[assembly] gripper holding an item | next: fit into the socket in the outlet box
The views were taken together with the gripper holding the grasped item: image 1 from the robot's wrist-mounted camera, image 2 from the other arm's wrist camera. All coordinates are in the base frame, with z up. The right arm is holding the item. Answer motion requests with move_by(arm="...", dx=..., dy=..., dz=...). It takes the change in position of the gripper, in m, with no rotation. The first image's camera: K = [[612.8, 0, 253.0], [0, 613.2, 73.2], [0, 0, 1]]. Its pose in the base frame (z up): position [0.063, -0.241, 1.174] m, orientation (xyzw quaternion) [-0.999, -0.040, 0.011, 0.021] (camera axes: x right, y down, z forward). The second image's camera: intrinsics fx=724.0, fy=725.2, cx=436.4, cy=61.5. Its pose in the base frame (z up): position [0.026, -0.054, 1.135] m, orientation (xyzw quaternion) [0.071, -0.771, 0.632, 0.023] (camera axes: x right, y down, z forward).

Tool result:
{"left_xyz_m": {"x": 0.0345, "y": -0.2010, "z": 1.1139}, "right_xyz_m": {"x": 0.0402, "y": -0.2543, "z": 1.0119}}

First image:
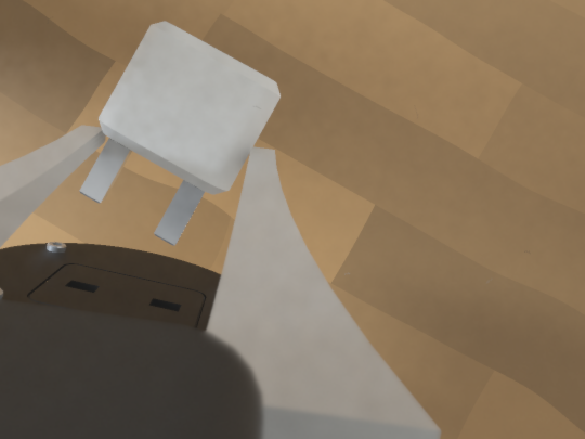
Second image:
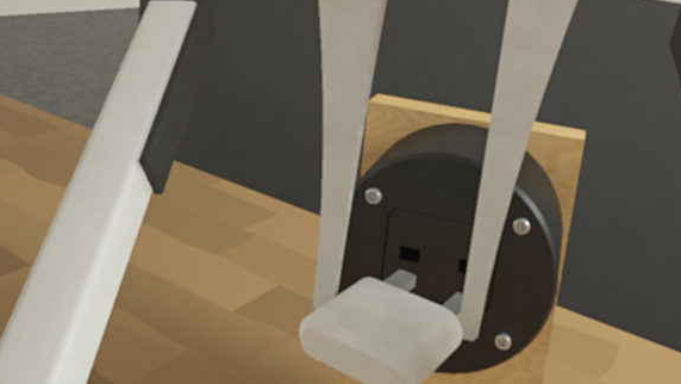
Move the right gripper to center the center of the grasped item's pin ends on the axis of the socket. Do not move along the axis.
move_by(arm="right", dx=0.0032, dy=-0.0004, dz=0.0000)
